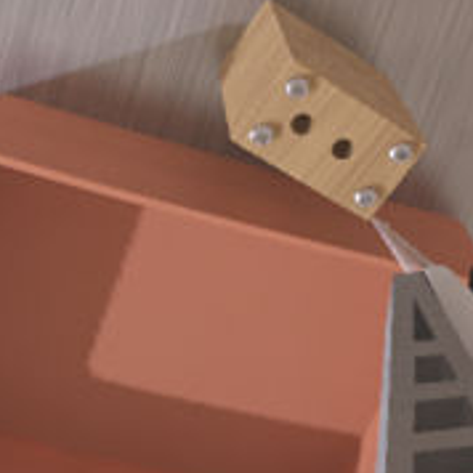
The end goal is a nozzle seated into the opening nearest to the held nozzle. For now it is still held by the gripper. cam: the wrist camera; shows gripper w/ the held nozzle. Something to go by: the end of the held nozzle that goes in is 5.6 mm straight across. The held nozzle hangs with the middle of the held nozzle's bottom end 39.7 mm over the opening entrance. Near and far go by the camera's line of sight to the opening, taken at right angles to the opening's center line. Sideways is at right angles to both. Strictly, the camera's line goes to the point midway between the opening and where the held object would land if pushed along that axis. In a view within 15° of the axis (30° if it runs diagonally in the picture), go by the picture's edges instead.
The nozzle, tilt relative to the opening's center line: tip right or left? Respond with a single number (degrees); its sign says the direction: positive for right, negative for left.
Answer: -6
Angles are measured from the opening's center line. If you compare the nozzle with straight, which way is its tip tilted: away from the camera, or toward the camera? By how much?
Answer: Away from the camera, 14 degrees
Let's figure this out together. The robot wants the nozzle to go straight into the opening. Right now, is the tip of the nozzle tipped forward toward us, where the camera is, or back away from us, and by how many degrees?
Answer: Back away from us, 14 degrees.
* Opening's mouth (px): (342, 149)
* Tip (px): (374, 219)
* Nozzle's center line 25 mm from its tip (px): (402, 249)
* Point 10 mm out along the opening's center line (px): (350, 166)
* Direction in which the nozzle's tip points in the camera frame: [-0.01, -0.01, 1.00]
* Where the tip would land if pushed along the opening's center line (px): (342, 143)
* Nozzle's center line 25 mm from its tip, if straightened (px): (400, 279)
